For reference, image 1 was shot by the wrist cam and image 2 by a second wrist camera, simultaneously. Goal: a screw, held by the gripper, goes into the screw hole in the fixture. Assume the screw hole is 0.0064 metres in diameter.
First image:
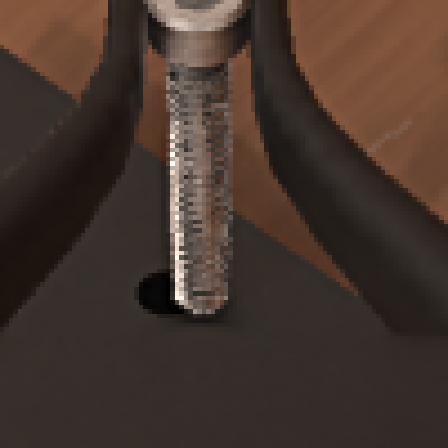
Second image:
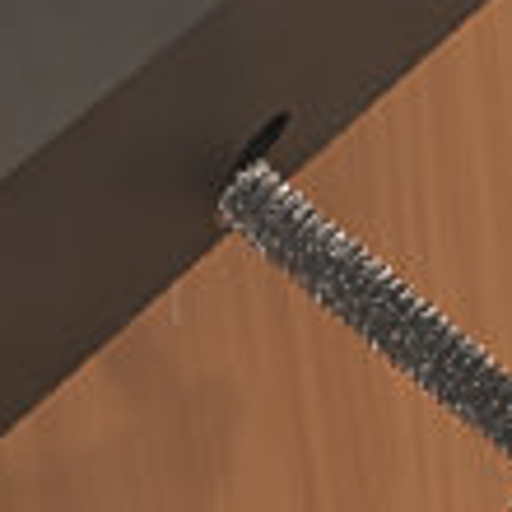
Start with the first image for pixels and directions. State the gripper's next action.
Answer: Move the screw 3.7 mm left and 1.0 mm away from the camera. Then guide it straight in.
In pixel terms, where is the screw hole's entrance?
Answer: [166, 292]
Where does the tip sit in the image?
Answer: [202, 293]
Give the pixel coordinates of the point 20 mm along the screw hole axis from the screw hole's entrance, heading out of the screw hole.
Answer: [163, 156]
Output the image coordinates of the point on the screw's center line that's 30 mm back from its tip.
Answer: [199, 74]
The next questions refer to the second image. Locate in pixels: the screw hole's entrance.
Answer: [261, 143]
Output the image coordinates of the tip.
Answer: [237, 188]
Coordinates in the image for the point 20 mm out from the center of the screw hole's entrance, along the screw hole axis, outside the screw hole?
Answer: [453, 308]
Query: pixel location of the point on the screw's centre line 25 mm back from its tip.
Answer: [482, 394]
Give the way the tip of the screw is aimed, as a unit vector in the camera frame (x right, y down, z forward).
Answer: [-0.76, -0.62, 0.16]
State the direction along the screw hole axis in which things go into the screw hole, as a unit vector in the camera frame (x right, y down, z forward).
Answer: [-0.75, -0.63, 0.18]
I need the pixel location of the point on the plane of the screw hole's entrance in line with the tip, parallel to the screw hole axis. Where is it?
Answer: [229, 181]
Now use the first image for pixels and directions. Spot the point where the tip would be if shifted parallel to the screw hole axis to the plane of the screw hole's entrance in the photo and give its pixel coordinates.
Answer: [202, 299]
